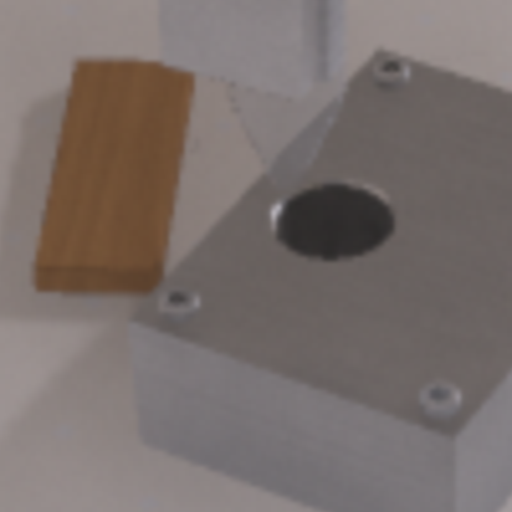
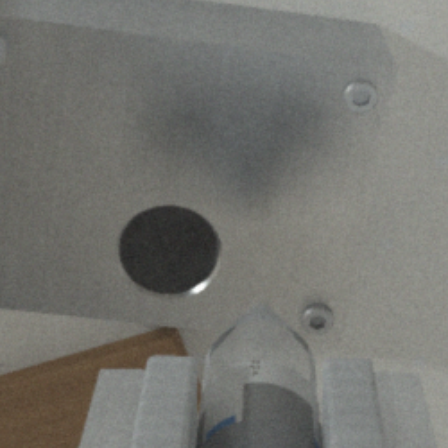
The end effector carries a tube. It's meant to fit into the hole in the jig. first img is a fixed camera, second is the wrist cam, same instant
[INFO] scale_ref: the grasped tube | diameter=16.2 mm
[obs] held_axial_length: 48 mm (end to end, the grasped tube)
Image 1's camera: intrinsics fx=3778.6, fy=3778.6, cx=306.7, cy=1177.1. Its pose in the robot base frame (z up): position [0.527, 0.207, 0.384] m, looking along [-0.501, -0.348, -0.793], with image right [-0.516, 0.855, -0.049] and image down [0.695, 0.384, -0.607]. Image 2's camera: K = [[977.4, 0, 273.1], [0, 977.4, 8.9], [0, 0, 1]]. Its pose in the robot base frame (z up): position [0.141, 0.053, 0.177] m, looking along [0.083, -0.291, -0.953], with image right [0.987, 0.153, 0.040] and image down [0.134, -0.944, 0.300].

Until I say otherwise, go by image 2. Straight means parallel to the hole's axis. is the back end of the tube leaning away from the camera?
no

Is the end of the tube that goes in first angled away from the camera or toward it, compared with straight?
away

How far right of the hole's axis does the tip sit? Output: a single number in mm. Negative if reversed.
15.8

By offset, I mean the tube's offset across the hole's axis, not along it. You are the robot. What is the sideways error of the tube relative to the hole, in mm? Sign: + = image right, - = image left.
+15.8 mm

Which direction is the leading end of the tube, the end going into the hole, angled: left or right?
right

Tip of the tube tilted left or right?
Right
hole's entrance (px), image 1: (334, 219)
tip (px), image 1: (286, 180)
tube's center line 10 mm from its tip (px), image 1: (286, 122)
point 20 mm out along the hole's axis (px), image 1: (328, 107)
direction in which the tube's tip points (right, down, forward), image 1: [-0.01, 0.62, 0.78]
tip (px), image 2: (260, 314)
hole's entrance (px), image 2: (168, 252)
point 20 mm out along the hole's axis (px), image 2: (160, 320)
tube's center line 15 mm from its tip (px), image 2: (259, 371)
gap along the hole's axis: 18.7 mm
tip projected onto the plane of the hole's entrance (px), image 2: (257, 251)
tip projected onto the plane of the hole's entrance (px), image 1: (293, 284)
